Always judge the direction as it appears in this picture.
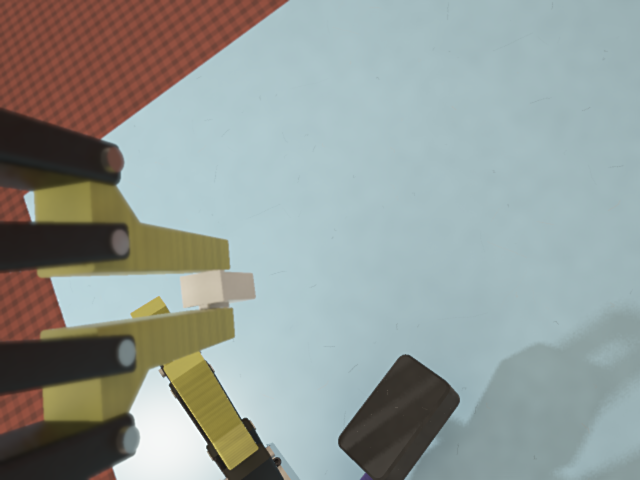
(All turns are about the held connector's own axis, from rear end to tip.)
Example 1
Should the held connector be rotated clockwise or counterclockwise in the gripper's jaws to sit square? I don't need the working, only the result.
clockwise
